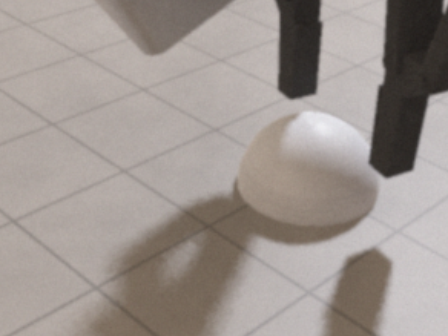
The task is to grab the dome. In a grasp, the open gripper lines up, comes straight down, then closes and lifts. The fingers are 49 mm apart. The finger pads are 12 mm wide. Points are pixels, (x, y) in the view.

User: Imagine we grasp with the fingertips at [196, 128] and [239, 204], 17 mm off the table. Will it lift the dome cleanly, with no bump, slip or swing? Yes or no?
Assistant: No
